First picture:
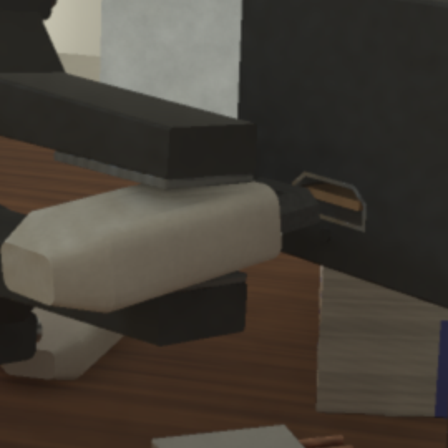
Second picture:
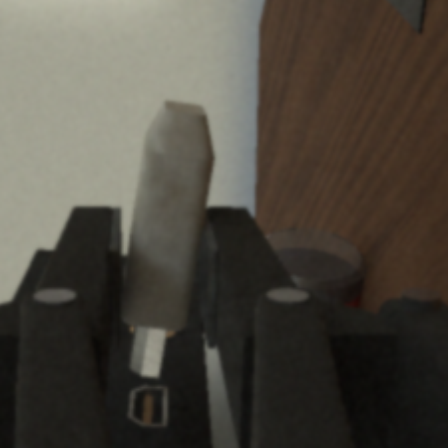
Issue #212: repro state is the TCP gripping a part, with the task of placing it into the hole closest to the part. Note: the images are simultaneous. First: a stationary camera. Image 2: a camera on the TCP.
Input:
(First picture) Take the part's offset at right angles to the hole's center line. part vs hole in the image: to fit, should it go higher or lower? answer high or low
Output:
low
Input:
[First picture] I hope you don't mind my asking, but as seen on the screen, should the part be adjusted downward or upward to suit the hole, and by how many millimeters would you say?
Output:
Downward, 1.2 mm
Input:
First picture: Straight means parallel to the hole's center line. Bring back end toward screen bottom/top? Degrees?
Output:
Toward screen top, 5°
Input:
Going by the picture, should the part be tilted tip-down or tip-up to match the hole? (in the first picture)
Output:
tip-down
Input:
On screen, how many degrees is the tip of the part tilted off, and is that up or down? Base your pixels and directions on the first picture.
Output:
5°, up
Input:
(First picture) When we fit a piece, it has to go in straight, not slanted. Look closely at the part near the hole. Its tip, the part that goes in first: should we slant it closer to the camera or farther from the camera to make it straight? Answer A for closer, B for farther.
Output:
B
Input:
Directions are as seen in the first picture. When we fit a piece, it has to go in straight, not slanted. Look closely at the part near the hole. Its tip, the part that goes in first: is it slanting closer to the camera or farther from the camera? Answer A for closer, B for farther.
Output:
A
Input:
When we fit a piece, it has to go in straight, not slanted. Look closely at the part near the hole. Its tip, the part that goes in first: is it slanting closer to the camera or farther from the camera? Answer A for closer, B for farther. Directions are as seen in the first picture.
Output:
A
